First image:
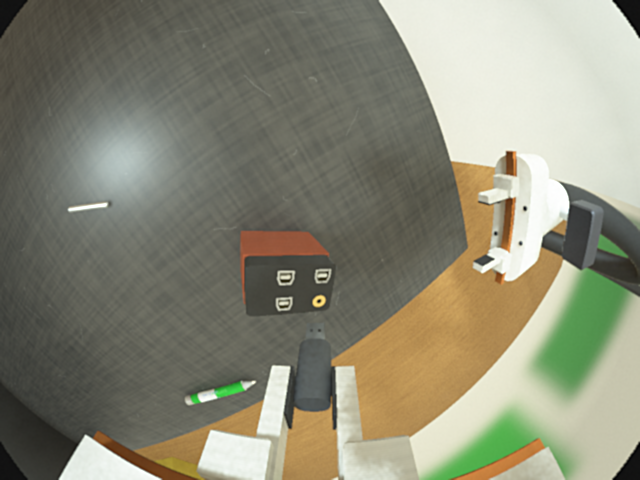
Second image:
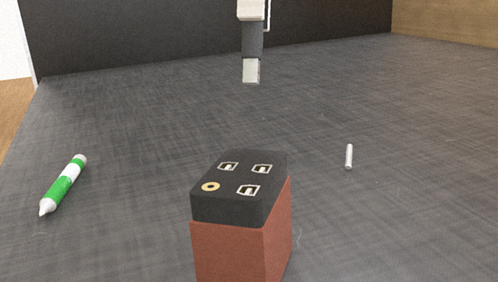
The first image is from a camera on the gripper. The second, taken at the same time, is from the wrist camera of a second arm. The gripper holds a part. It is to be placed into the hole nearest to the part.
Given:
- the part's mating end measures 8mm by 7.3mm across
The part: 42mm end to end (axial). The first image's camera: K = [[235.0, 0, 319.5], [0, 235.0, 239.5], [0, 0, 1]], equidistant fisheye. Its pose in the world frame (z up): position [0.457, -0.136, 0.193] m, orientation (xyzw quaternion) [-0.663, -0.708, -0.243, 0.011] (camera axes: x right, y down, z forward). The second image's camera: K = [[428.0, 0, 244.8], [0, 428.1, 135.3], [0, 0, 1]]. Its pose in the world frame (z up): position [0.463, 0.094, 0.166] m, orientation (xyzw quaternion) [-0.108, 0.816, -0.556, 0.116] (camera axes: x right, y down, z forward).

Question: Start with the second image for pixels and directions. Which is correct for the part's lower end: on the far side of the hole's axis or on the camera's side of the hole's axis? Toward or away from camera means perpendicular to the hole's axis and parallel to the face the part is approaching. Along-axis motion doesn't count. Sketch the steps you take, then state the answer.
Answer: The second image: tip at [250, 83], hole at [261, 168]
The first image: tip at [316, 328], hole at [285, 277]
Let g be the gap along the axis, d the offset away from the second image's camera, and s the offset to the right in the second image
s ≈ -2.8 mm
In the second image it looks 41.5 mm out along the axis: 0.9 g + 0.43 d = 41.5
In the first image it looks 2.7 mm across the axis (right is positive): -0.99 d + 0.12 s = 2.7
Solving: g = 47.6 mm, d = -3.1 mm
Answer: camera's side

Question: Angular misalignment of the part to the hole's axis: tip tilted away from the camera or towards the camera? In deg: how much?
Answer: 20° towards

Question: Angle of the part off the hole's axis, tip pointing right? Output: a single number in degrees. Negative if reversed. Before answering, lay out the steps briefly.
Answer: Tip at [250, 83]
20 mm back along its center line: [252, 42]
If it were straight, that would be at [248, 42]
The difference has a component of 4.2 px right
At about 2.08 px/mm, that's 4.2 / 2.08 = 2.0 mm
Its back end leans asin(2.0 / 20) = 6° that way, so its tip points left
Answer: -6

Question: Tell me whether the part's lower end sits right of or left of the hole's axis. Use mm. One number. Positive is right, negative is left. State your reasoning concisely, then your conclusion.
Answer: Tip at [250, 83], hole at [261, 168]
Gap along the axis ≈ 47.4 mm
Pushed straight in, it lands at [256, 171]
Its miss has a component of 5.3 px left
Scale that way ≈ 1.88 px/mm
Offset = 5.3 / 1.88 = 2.8 mm
Answer: -2.8
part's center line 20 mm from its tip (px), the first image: [314, 360]
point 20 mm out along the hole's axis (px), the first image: [293, 295]
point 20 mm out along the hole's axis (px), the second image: [259, 133]
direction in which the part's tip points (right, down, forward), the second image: [-0.04, 1.00, 0.01]
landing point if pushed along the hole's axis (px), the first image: [291, 280]

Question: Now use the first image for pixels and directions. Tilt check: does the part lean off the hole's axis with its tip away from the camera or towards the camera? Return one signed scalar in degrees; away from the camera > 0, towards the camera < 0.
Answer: 9

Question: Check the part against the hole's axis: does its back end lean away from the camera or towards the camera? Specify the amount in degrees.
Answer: 9° towards
